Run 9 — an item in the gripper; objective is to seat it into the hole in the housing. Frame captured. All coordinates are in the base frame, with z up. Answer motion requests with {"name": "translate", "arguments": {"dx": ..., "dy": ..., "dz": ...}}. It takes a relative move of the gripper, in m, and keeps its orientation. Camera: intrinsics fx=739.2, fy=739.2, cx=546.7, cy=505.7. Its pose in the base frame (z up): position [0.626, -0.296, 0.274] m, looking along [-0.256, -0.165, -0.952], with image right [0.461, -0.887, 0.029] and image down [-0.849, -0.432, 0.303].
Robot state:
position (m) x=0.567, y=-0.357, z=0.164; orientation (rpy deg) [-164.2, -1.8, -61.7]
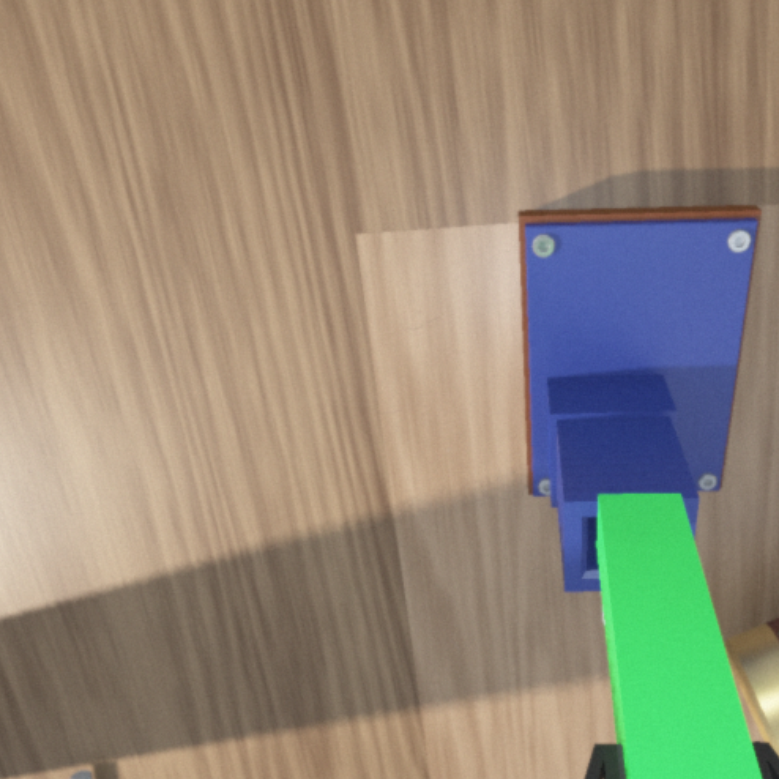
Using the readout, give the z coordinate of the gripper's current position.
0.164
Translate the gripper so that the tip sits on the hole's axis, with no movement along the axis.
{"name": "translate", "arguments": {"dx": -0.012, "dy": -0.006, "dz": -0.004}}
